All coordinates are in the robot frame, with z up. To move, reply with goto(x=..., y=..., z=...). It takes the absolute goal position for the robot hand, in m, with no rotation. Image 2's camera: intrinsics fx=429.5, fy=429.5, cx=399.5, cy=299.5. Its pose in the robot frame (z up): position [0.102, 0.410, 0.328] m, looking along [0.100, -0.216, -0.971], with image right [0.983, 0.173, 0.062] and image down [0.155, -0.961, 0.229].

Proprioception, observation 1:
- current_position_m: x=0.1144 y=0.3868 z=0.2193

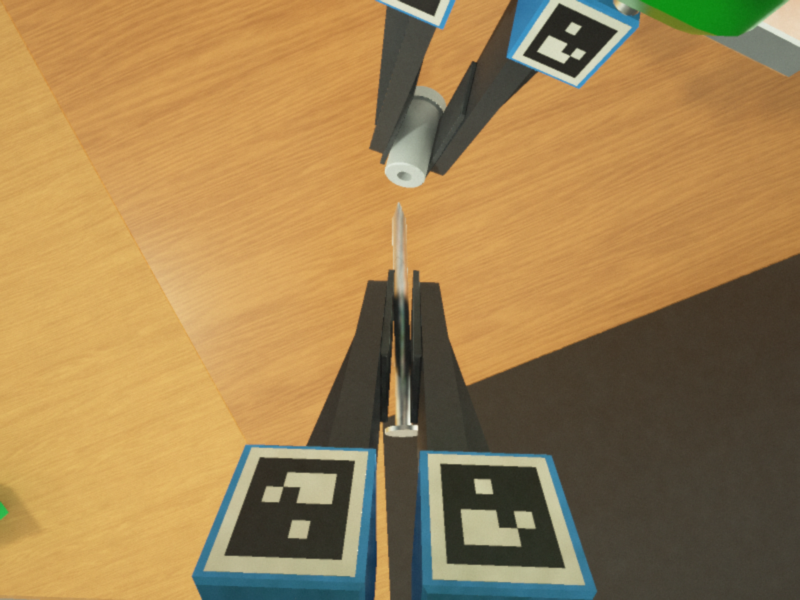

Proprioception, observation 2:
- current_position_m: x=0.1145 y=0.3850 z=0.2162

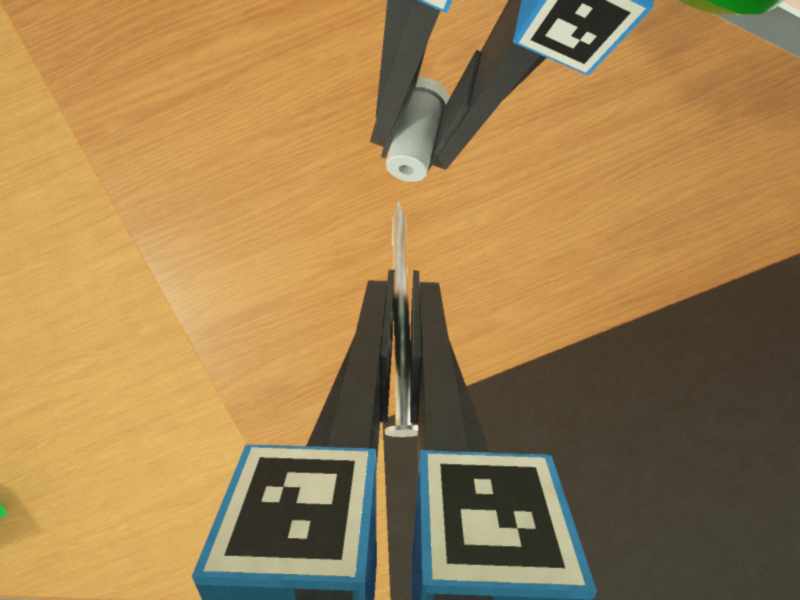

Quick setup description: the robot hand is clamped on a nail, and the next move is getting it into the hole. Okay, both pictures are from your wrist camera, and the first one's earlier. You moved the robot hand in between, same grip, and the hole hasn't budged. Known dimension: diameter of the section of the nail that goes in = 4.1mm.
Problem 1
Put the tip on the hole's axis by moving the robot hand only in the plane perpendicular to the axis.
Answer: goto(x=0.1142, y=0.3857, z=0.2174)

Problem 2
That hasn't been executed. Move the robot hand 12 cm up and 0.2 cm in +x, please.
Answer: goto(x=0.1165, y=0.3850, z=0.3362)

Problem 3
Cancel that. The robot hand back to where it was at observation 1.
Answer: goto(x=0.1144, y=0.3868, z=0.2193)
